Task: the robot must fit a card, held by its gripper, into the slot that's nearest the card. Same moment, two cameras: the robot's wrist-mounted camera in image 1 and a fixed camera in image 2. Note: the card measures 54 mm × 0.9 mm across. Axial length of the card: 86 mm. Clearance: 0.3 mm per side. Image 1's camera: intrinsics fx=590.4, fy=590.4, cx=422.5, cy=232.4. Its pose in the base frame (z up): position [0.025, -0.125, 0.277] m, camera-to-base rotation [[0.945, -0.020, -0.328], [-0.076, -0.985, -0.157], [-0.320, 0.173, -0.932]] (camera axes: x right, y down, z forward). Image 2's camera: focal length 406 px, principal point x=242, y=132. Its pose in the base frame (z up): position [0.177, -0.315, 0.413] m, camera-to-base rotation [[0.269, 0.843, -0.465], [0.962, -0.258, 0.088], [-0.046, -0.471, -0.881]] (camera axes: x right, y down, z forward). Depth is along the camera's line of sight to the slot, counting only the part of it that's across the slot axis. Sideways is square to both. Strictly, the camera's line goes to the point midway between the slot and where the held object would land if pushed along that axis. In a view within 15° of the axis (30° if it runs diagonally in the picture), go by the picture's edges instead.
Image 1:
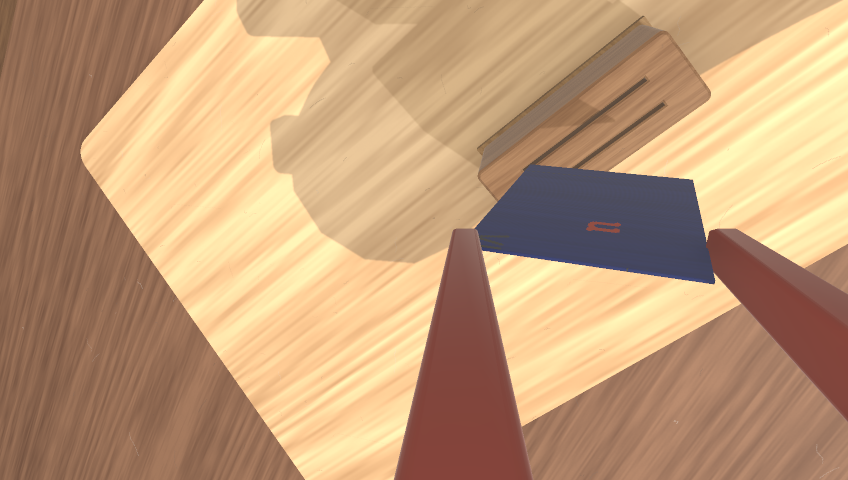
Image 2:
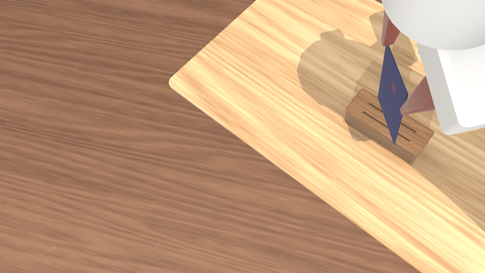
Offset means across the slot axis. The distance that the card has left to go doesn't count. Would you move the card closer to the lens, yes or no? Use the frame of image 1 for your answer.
Yes
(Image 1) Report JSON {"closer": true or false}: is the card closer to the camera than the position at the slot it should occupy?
{"closer": false}
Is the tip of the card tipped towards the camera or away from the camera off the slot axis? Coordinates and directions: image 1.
away
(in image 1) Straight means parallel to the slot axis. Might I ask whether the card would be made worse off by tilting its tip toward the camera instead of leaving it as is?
No
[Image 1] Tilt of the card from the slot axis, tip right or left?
right
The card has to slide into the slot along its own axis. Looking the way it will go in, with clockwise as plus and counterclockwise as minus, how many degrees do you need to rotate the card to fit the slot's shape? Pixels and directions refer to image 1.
-41°
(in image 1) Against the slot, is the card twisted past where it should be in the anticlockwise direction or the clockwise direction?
clockwise
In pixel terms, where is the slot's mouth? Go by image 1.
x=600, y=150
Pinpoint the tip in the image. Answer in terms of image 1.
x=608, y=172
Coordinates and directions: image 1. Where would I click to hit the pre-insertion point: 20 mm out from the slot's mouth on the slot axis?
x=606, y=164
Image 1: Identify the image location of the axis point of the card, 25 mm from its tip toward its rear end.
x=602, y=191
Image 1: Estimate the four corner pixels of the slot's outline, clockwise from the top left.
x=541, y=190, x=661, y=103, x=663, y=106, x=544, y=193
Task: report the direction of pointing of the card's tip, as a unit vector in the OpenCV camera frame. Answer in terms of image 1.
[0.35, -0.32, 0.88]
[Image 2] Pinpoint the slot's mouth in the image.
x=385, y=125
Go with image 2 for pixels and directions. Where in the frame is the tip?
x=385, y=120
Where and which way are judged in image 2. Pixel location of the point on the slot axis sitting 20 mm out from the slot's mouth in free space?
x=388, y=119
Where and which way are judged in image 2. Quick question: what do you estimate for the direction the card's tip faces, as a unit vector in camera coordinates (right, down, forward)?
[0.20, 0.47, 0.86]
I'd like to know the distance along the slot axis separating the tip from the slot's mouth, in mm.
21.4
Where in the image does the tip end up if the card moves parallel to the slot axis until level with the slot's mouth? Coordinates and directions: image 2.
x=383, y=126
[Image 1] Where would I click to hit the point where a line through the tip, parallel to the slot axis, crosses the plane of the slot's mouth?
x=600, y=156
